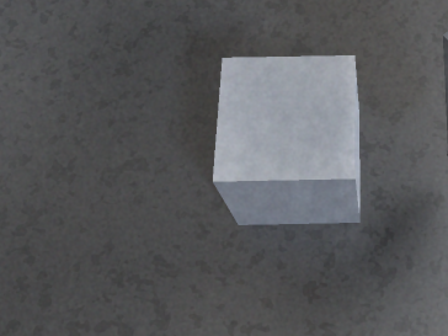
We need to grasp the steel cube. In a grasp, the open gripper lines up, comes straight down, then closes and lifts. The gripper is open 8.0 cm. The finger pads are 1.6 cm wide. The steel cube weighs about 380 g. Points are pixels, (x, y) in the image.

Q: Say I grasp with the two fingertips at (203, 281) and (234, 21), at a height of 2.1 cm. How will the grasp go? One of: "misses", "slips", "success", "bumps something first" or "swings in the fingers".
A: success
